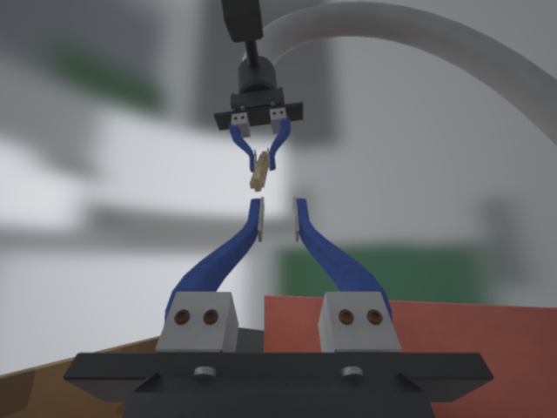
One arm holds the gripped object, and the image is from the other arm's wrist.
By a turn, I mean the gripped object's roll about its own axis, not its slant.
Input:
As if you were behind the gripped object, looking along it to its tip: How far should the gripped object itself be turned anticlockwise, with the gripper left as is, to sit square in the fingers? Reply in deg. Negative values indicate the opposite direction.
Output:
0
